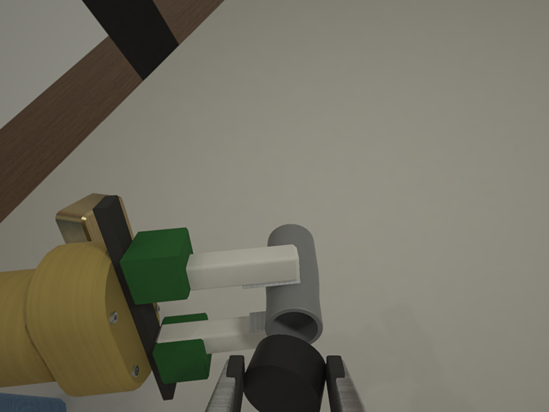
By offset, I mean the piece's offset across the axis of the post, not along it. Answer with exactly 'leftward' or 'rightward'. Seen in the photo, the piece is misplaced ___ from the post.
leftward
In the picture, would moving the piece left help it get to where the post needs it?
No
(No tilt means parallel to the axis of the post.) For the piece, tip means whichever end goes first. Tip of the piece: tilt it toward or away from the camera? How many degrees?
Toward, 4°
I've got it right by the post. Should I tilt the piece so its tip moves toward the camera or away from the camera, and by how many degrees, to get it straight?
Tip toward the camera, 4°
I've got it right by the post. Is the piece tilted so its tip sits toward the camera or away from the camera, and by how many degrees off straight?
Tip away from the camera, 4°
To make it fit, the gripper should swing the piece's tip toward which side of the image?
Left
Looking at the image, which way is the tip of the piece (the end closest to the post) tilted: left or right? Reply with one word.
right
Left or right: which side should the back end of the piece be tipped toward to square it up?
Right
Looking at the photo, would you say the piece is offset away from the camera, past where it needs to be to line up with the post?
Yes
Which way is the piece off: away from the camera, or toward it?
away
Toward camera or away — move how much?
5 mm toward the camera.
